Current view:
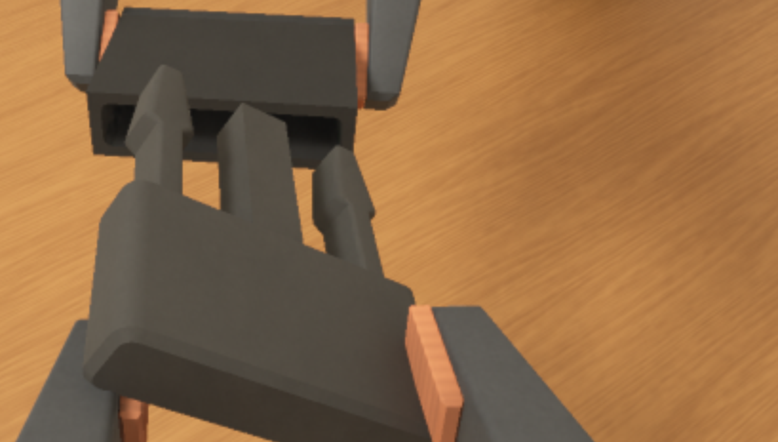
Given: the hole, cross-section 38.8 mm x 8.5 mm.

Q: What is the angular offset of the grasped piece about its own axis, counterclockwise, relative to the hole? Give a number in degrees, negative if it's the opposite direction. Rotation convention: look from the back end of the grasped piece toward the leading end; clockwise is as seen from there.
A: -31

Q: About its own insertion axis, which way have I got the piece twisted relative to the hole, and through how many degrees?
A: Clockwise, through 31 degrees.

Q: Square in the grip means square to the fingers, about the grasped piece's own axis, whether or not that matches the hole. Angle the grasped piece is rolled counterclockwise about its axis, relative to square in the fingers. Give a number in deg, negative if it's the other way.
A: -31

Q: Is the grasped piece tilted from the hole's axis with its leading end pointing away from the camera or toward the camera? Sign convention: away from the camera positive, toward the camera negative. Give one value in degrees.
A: -2

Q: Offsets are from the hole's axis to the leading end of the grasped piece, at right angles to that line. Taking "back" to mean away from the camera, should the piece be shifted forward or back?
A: back

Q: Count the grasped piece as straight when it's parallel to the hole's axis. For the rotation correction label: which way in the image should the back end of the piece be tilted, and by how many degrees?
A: Left, 9°

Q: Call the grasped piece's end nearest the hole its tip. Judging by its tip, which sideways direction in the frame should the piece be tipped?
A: Right

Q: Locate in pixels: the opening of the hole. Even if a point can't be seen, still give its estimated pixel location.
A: (220, 132)

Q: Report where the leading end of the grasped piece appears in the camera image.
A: (250, 127)

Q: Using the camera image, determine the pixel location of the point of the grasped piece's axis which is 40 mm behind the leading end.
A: (273, 354)

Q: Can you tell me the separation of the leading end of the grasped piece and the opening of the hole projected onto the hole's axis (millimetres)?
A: 7.9 mm

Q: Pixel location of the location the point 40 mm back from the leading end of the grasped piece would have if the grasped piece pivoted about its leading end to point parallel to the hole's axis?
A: (220, 339)

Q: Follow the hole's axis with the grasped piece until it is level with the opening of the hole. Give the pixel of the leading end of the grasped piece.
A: (254, 98)
